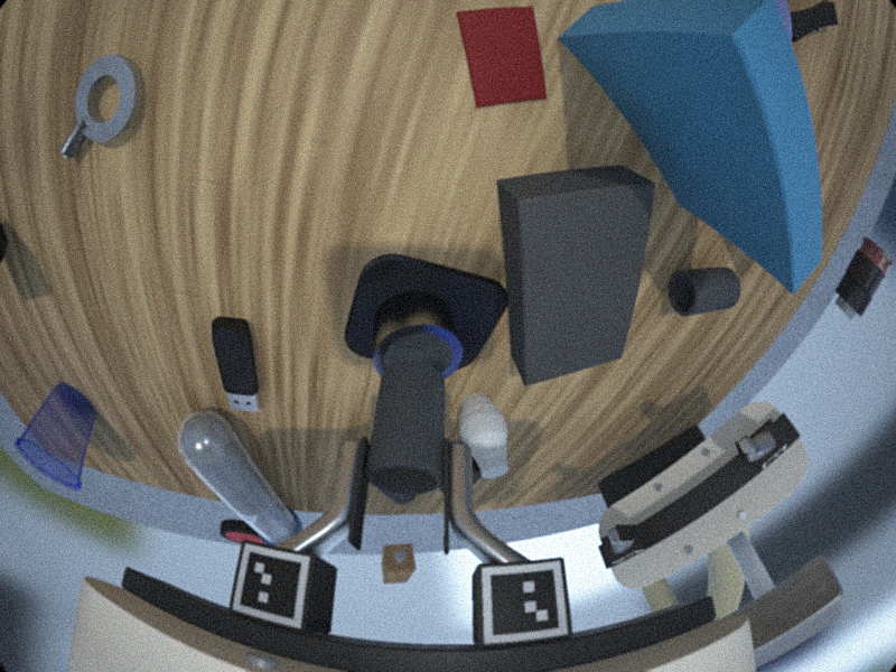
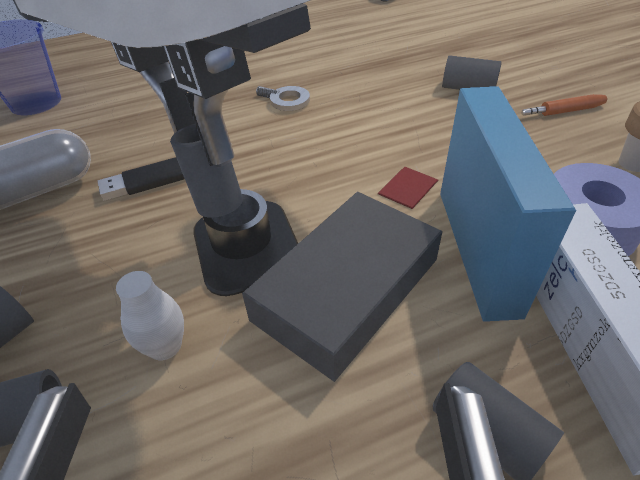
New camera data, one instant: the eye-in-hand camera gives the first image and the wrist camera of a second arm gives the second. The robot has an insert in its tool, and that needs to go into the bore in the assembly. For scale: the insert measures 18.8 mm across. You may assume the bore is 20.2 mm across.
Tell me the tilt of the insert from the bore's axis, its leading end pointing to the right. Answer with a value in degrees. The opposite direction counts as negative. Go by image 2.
5

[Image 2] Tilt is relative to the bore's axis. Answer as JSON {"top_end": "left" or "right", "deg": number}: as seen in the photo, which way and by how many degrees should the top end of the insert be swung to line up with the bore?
{"top_end": "right", "deg": 5}

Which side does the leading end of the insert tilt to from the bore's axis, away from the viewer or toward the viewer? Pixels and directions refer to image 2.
toward

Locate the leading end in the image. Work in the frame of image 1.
[412, 382]

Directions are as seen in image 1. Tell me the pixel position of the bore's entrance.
[418, 359]

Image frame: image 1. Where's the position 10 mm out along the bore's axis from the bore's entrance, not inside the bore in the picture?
[422, 385]

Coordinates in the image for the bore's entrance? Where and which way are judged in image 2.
[234, 209]

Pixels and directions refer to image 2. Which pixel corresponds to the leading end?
[220, 203]

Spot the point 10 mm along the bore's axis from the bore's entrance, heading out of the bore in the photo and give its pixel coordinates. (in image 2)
[230, 190]

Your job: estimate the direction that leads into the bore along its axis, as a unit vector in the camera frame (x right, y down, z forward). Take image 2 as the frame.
[0.04, 0.70, 0.71]

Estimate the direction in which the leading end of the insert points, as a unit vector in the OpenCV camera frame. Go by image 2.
[0.16, 0.77, 0.61]

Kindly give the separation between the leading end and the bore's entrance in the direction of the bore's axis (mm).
5 mm

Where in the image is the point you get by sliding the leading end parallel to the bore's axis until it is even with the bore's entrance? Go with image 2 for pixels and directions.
[222, 211]

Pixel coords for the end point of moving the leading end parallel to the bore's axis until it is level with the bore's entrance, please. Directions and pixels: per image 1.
[411, 370]
